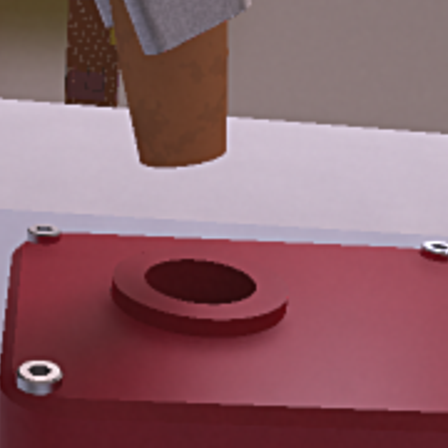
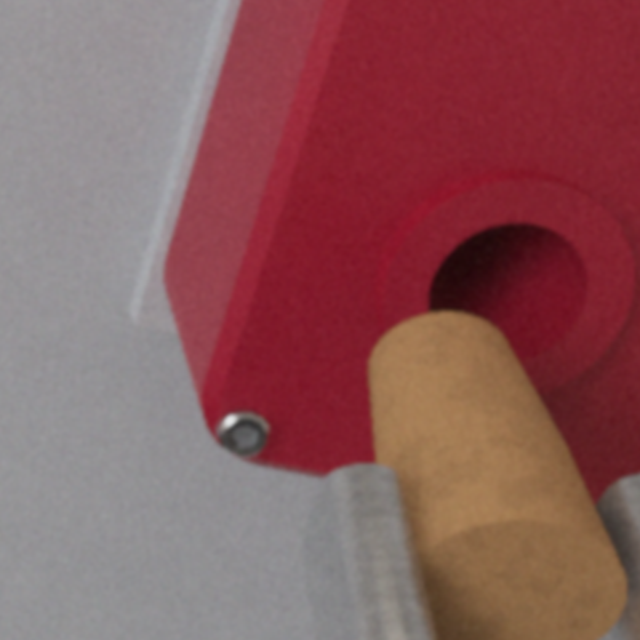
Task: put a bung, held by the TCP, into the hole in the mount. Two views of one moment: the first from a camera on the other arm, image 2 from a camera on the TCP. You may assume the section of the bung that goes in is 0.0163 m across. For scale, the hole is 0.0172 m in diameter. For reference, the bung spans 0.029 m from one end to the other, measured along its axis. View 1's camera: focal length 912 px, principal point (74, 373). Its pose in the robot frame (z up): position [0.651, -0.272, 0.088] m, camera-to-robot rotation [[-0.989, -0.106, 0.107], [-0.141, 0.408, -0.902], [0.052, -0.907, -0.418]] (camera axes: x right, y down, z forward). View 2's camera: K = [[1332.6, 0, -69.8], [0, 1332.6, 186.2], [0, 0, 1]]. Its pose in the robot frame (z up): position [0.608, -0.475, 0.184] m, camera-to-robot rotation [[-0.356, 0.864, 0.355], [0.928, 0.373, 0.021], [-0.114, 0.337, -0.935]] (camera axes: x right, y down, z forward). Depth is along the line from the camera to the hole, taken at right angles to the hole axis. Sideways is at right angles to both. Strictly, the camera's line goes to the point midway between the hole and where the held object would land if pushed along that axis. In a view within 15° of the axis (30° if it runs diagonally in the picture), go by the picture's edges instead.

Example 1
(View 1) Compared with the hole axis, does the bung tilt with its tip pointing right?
Yes
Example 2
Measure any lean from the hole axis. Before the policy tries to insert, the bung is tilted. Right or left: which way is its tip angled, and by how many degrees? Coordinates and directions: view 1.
Right, 12 degrees
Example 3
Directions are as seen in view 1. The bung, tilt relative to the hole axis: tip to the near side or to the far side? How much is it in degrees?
1 degree to the near side
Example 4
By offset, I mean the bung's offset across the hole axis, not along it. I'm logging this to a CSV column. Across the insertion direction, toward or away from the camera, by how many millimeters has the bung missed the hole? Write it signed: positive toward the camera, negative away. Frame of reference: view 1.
-11.3
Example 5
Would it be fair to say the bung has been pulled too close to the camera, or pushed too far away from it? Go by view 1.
pushed
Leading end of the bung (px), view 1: (182, 155)
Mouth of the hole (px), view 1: (200, 280)
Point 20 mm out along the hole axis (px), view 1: (217, 152)
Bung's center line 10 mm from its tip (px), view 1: (176, 90)
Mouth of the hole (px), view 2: (507, 294)
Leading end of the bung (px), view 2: (439, 367)
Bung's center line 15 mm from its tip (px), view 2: (472, 472)
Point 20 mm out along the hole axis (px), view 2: (584, 384)
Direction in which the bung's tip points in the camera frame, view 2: [0.13, -0.52, 0.85]
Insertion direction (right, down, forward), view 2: [0.04, -0.35, 0.93]
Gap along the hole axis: 16.0 mm
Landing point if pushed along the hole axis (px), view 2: (393, 297)
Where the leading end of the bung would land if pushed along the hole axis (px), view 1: (172, 250)
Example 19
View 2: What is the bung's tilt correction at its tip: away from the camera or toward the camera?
The tip needs 5° away from the camera.
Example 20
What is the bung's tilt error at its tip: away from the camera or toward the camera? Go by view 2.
The tip is off by 5° toward the camera.
